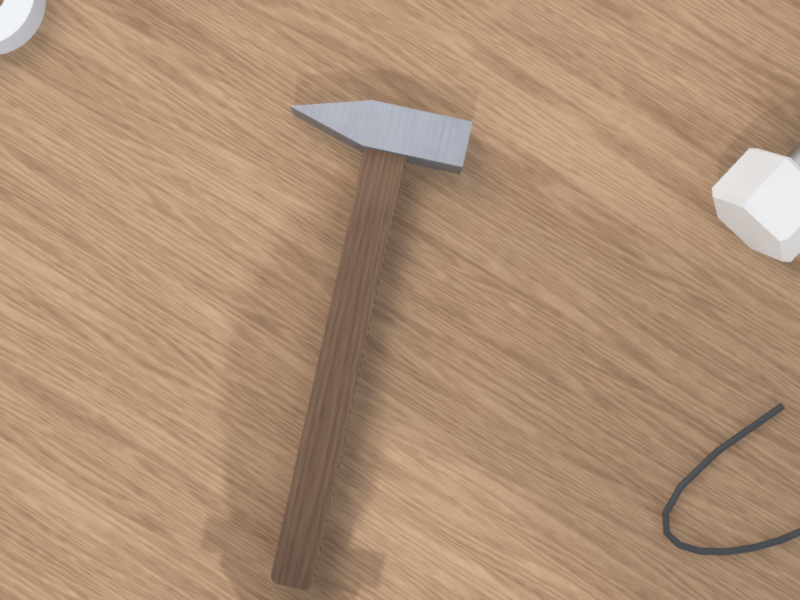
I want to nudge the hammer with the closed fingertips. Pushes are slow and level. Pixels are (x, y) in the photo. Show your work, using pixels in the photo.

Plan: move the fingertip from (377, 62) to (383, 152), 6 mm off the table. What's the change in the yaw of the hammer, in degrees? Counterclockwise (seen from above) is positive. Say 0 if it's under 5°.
Center of mass: (388, 165)
Looking along the push, its line passes 2 mm right of the center of mass.
That leaves almost no lever to turn it.
Answer: 0
